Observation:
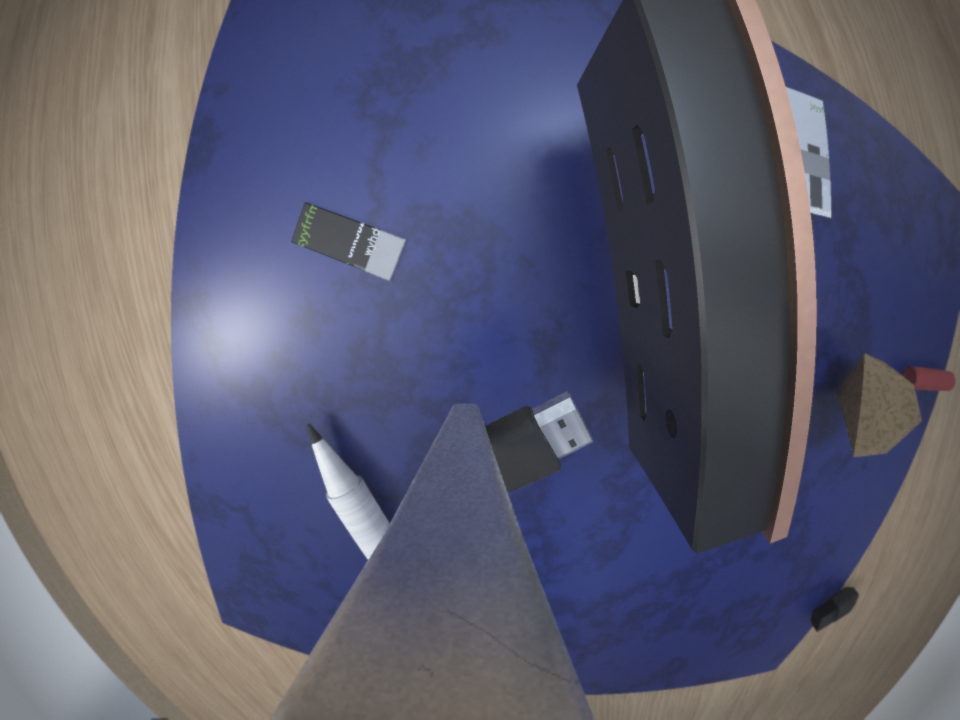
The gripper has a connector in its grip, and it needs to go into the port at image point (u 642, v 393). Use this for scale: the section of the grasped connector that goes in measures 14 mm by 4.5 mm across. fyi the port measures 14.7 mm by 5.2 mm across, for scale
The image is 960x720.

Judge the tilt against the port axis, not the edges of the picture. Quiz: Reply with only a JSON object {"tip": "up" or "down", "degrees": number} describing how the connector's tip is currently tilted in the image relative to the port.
{"tip": "up", "degrees": 16}

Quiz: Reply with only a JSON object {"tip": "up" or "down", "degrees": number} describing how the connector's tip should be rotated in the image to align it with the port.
{"tip": "down", "degrees": 16}

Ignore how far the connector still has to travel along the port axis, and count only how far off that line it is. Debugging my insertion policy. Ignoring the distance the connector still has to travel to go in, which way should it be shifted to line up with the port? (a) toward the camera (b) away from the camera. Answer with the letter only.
b

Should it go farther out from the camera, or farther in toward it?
Farther out from the camera, 7.0 mm.

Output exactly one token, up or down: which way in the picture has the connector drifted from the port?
down

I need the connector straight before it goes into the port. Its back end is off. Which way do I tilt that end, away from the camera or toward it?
Toward the camera.

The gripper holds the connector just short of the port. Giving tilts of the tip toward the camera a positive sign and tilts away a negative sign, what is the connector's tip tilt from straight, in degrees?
+9°

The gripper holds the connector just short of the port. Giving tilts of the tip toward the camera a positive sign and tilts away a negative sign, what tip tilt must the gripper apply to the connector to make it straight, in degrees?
-9°
